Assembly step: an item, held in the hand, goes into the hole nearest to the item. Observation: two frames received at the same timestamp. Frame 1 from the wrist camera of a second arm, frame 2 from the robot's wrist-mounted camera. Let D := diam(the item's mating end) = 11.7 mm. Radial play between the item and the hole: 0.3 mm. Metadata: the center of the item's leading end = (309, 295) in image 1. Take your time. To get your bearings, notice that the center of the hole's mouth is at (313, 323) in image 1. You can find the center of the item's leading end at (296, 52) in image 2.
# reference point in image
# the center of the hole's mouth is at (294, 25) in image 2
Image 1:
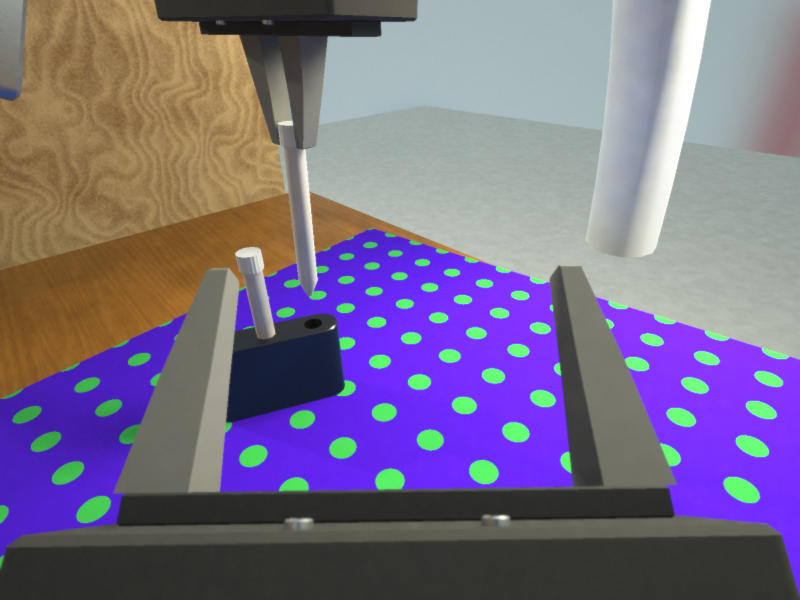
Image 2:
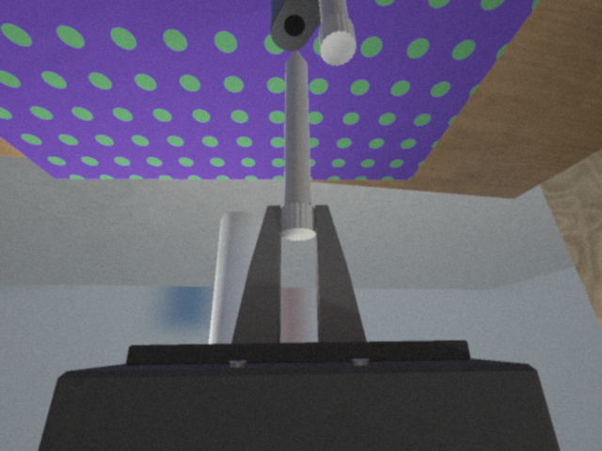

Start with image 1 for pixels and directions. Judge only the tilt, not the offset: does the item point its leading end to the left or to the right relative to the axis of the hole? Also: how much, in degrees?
Left, 2 deg
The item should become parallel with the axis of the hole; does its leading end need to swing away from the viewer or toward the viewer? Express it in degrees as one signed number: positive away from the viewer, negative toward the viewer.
1
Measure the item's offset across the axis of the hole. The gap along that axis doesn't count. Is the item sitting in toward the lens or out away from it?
out
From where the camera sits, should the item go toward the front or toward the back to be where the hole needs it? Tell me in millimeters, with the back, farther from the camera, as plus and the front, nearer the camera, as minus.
-1.1 mm
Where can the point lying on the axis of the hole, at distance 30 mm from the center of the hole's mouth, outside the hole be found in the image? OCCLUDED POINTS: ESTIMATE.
(307, 284)
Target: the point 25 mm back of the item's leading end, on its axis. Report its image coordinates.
(306, 260)
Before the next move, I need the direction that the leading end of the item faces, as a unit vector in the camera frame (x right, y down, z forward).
[-0.01, 0.87, 0.50]
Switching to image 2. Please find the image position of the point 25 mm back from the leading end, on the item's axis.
(296, 86)
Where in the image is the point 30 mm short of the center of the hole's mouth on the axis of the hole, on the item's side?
(295, 61)
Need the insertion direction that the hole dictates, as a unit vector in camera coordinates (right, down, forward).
[-0.03, -0.91, 0.41]
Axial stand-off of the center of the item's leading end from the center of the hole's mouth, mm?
21.6 mm
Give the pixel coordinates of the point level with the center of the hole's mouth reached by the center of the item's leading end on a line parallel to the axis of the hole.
(295, 27)
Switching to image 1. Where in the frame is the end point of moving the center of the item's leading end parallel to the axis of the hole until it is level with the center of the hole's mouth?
(313, 322)
